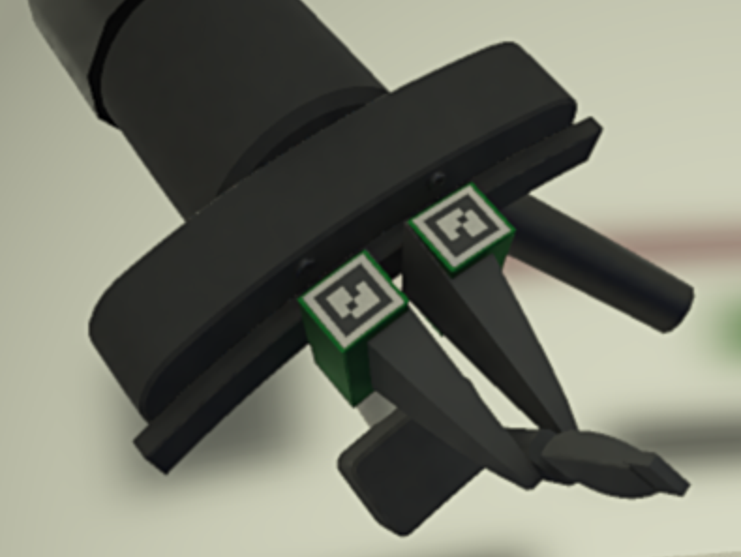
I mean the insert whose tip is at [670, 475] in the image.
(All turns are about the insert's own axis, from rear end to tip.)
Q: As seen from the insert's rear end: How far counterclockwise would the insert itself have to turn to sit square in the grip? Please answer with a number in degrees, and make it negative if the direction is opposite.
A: 16.8
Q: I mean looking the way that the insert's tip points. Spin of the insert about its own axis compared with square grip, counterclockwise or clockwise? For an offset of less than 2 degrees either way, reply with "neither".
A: Clockwise
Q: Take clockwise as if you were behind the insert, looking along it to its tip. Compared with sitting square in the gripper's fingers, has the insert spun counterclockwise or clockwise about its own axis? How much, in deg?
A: Clockwise, 16.8 degrees
